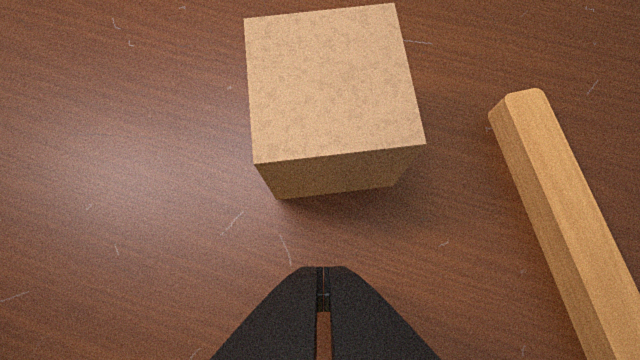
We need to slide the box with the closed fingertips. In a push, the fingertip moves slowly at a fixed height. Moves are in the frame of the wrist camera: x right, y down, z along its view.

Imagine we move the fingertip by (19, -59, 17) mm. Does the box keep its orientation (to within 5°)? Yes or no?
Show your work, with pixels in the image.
The push goes from (323, 274) to (361, 147).
In the image, it goes mostly up.
The center of mass is at (328, 113). Projected to the push's height, it's at (327, 121).
The push's line passes right of the center of mass.
Pushing up, right of the center of mass, turns it counterclockwise.
Answer: No

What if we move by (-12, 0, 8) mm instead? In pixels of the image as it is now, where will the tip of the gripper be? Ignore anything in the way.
(298, 269)

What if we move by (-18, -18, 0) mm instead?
(282, 234)

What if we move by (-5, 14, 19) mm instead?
(312, 290)

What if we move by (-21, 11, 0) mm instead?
(276, 299)
